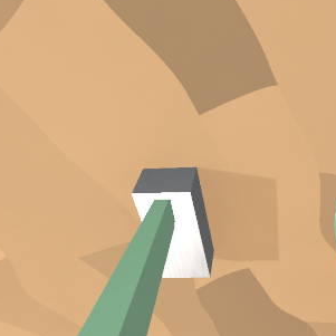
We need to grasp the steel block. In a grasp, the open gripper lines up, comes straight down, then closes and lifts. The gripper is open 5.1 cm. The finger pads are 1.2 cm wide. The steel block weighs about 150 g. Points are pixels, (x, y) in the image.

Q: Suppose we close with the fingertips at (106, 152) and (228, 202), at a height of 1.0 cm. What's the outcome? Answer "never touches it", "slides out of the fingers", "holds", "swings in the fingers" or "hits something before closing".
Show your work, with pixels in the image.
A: Way in: clear.
The fingers overlap it by 0.5 cm from their tips.
They meet a corner or a slope.
That's too steep for friction to hold.
Answer: slides out of the fingers
